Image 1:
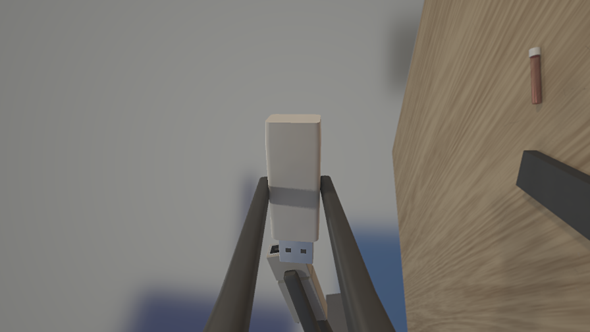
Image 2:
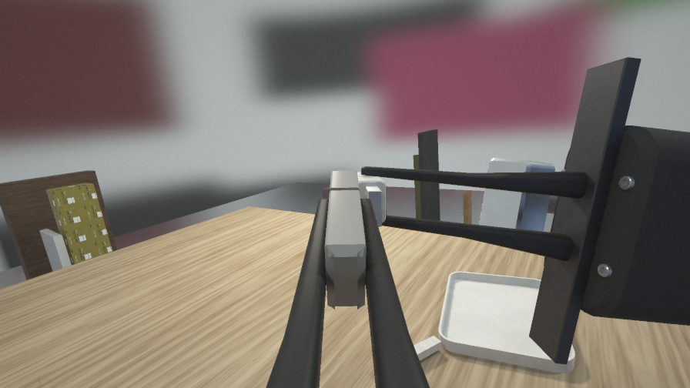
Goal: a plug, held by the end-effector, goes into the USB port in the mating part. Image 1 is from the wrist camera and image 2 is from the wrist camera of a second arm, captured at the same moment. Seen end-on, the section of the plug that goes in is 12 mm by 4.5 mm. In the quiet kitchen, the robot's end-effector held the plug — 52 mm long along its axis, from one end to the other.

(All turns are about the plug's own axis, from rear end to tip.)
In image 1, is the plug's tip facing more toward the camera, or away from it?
away
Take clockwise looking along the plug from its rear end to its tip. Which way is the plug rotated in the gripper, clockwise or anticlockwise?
clockwise
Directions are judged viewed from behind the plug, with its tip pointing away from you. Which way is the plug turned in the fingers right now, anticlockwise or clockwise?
clockwise
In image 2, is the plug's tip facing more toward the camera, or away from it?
toward
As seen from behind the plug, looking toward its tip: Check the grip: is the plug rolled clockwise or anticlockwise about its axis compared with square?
clockwise
